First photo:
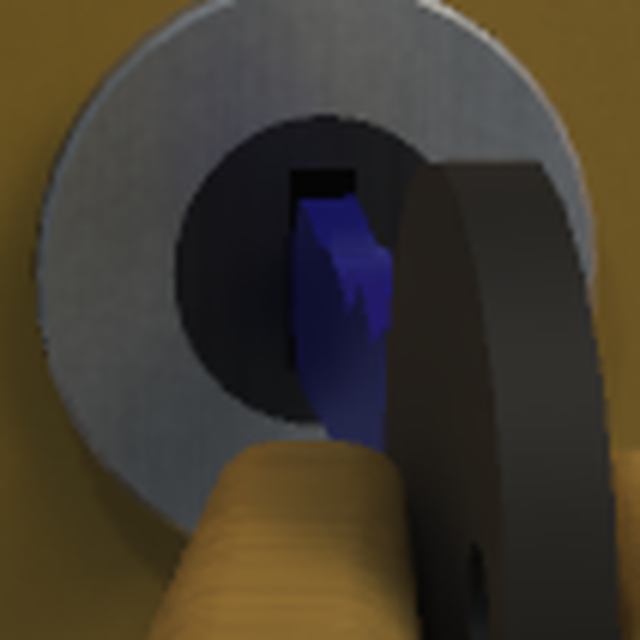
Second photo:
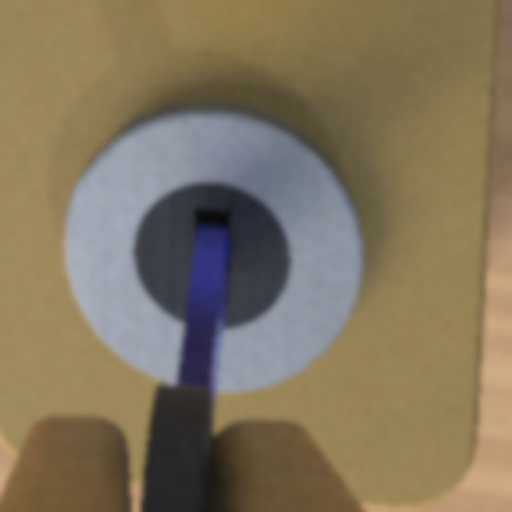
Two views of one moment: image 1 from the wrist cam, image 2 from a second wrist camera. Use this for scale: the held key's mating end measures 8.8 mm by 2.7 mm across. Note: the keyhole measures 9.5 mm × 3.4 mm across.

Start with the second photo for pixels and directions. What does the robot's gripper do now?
It's lined up and straight, so slide it straight in.
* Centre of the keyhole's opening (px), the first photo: (321, 269)
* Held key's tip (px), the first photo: (318, 272)
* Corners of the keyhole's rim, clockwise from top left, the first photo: (288, 170), (355, 169), (354, 368), (286, 369)
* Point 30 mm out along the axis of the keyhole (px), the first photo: (422, 420)
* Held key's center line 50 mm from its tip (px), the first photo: (507, 567)
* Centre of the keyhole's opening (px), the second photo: (211, 256)
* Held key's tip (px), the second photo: (213, 256)
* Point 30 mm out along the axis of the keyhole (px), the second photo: (187, 446)
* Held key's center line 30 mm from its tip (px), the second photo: (191, 447)
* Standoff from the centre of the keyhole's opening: 0.2 mm
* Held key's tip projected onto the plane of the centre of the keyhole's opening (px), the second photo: (213, 255)
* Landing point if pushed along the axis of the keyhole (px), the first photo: (318, 272)
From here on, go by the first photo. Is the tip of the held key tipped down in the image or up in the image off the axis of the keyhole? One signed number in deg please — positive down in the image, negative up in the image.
0
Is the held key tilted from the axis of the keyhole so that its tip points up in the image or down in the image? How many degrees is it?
0°
